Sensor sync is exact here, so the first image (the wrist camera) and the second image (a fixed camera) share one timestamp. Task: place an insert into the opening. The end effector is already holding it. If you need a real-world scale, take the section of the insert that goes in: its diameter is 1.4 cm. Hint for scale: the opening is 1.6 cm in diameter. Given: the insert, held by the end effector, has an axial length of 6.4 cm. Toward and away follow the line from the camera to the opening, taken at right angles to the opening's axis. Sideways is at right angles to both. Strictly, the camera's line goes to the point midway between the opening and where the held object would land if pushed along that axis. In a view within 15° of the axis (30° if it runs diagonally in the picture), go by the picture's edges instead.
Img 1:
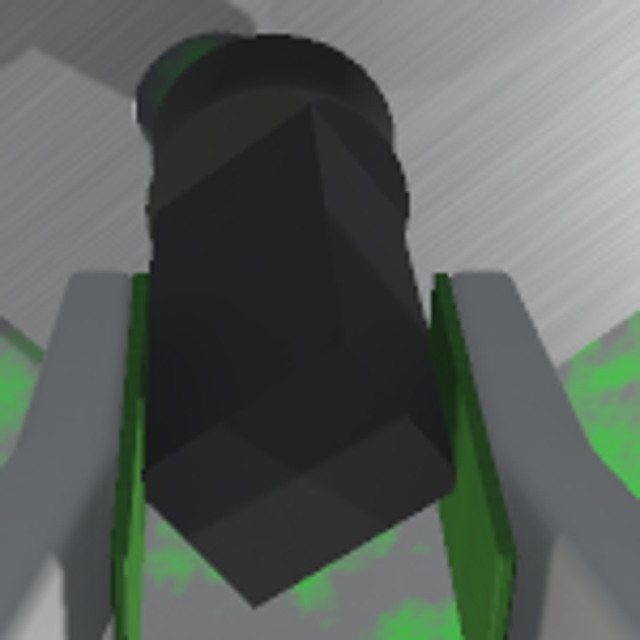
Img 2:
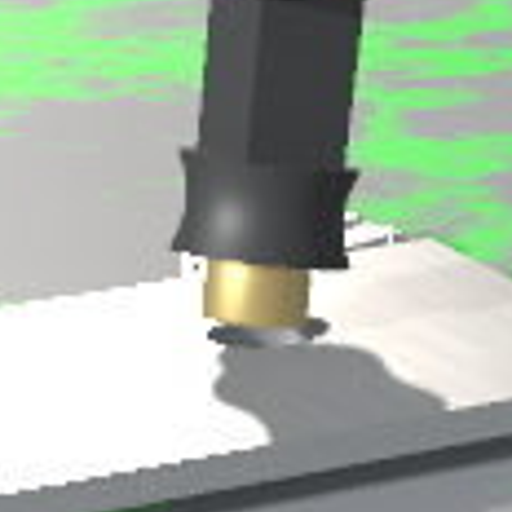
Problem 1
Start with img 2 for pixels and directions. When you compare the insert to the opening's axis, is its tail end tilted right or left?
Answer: right

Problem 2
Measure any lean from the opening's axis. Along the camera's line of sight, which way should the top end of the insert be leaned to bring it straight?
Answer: Toward the camera

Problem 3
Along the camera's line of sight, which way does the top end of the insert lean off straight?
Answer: Away from the camera

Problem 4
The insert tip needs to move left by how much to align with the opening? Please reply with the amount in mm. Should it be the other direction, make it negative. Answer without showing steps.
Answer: -1.9

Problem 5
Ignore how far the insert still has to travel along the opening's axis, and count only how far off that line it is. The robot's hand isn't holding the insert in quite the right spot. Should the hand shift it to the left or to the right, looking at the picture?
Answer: It should shift it to the right.

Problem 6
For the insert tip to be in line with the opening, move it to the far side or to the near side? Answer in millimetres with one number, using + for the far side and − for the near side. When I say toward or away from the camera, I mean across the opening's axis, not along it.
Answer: +5.3

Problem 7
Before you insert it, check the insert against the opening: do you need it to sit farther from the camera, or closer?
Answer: Farther
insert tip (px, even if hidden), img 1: (270,113)
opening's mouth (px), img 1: (211,103)
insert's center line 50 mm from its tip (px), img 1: (289,375)
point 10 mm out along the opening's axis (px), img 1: (233,154)
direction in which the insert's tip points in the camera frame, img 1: [0.00, -0.52, 0.85]
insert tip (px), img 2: (253,322)
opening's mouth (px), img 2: (268,330)
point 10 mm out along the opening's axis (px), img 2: (261,261)
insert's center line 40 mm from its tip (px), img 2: (283,32)
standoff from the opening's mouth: 2.8 mm
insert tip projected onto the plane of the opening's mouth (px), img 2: (255,342)
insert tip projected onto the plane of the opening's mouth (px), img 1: (263,99)
